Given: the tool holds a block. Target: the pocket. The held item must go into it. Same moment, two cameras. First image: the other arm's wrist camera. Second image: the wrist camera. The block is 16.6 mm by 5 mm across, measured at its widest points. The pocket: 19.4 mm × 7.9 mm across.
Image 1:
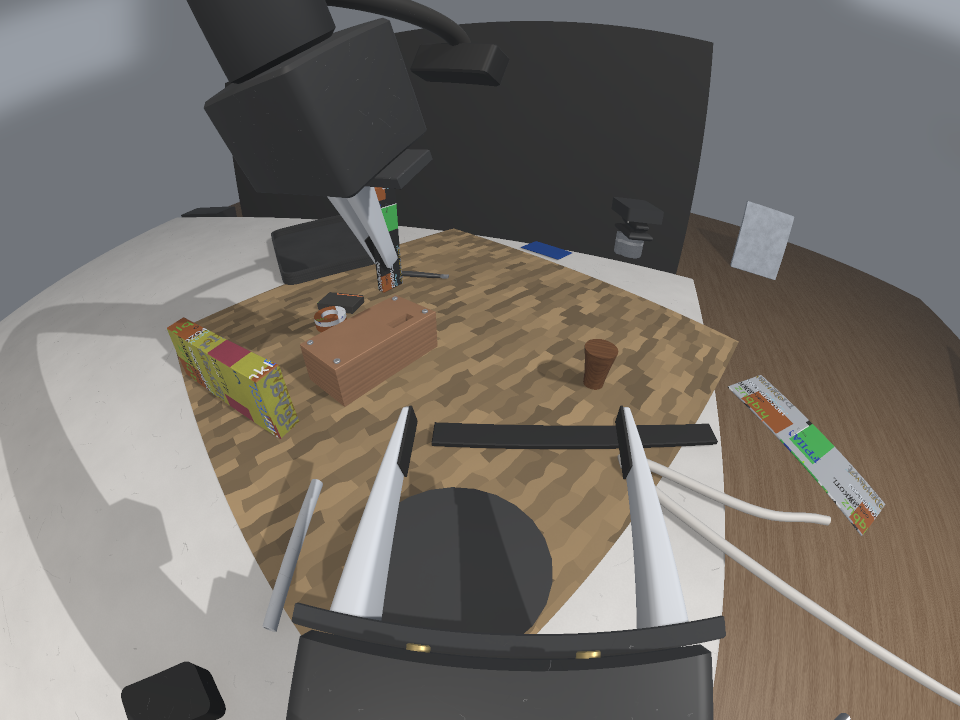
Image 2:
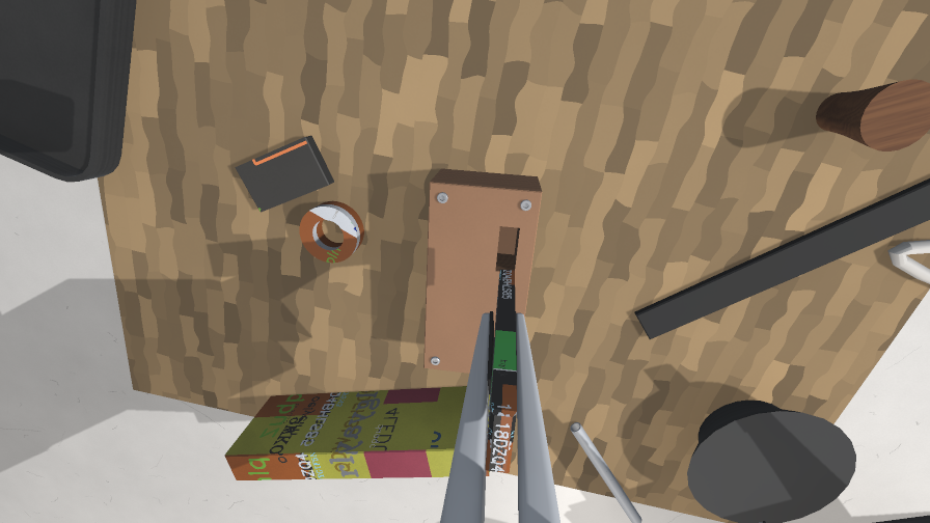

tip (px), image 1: (391, 287)
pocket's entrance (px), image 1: (400, 320)
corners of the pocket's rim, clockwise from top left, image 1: (385, 324), (406, 313), (414, 316), (393, 328)
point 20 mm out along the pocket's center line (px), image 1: (397, 294)
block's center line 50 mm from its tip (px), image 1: (383, 213)
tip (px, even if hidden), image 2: (505, 290)
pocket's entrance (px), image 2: (507, 250)
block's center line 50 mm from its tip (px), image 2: (502, 386)
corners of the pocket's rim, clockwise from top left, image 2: (500, 226), (520, 228), (514, 273), (495, 271)
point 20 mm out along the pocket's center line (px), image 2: (506, 270)
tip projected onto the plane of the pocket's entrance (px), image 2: (506, 261)
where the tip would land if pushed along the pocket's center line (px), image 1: (394, 323)
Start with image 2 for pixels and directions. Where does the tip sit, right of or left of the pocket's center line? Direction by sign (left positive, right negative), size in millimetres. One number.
0.4
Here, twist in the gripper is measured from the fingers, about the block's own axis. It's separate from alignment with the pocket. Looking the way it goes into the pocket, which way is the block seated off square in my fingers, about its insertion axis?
Clockwise
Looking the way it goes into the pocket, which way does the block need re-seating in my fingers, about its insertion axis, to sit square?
Counterclockwise
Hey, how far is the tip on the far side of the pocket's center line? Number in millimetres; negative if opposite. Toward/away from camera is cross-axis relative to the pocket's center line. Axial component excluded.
4.8
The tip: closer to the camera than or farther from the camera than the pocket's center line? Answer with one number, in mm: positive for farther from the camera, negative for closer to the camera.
4.8
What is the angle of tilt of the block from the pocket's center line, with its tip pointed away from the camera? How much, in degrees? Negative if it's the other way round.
-1
